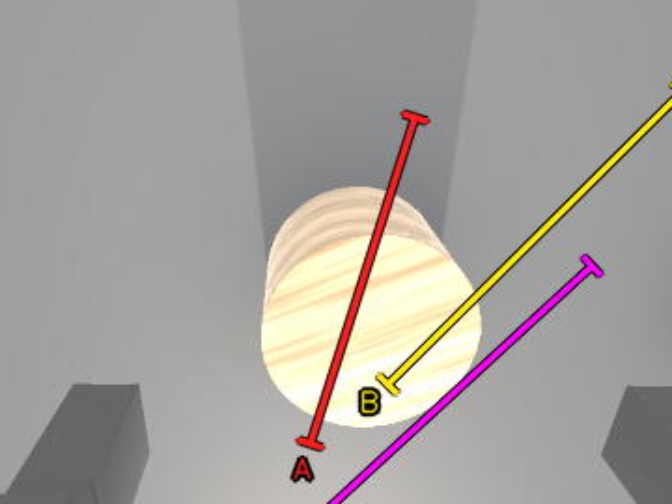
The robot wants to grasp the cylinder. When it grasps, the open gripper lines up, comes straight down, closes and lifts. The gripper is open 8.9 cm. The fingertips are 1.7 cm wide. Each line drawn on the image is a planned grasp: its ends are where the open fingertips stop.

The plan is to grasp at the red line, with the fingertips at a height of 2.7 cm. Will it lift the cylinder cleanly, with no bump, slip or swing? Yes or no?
Yes
